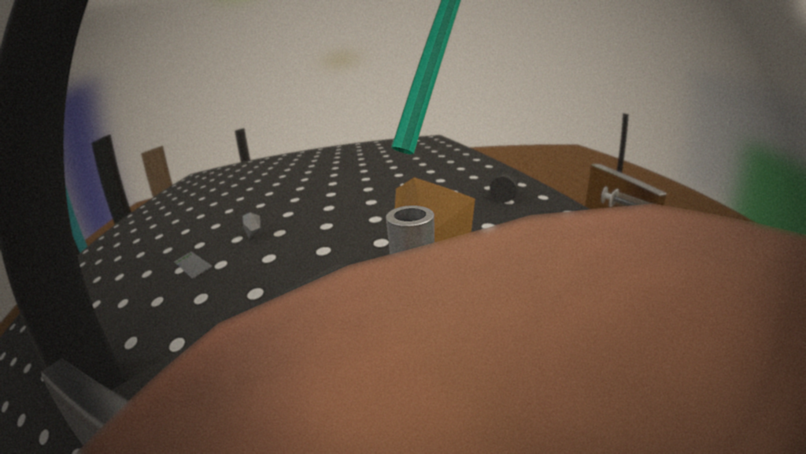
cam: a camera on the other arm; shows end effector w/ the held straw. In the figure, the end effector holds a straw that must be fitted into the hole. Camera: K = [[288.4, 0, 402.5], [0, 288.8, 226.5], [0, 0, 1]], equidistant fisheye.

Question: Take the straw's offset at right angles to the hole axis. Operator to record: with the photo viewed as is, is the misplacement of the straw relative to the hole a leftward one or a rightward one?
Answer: Leftward

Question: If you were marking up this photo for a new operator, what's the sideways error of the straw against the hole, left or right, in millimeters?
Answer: Left, 1.3 mm

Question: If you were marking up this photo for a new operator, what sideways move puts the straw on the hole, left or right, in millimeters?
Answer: Right, 1.3 mm

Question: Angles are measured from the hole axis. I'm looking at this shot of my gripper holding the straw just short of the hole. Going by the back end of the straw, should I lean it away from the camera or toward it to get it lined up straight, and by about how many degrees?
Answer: Toward the camera, 23°

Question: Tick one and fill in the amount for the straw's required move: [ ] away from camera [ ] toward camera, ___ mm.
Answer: Away from camera, 5.4 mm

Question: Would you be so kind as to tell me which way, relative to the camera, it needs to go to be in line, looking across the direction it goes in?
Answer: Away from the camera

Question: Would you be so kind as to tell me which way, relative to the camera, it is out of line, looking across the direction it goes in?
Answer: Toward the camera

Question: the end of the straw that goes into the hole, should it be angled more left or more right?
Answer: right

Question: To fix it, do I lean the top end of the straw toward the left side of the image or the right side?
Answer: Left side

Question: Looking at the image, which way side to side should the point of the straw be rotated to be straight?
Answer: Right
